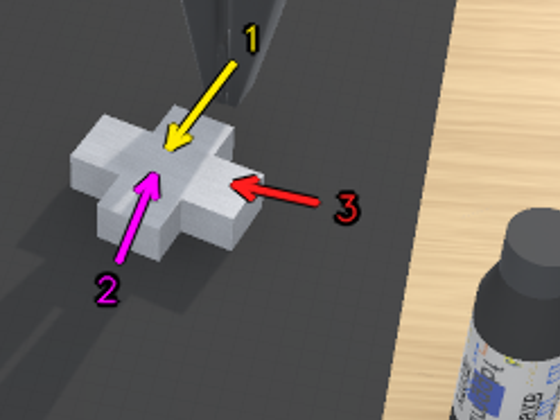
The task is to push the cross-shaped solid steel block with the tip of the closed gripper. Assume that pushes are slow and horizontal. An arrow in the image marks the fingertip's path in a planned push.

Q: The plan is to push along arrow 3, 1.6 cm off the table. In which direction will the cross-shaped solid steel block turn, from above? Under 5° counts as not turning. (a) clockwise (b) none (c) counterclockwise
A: b
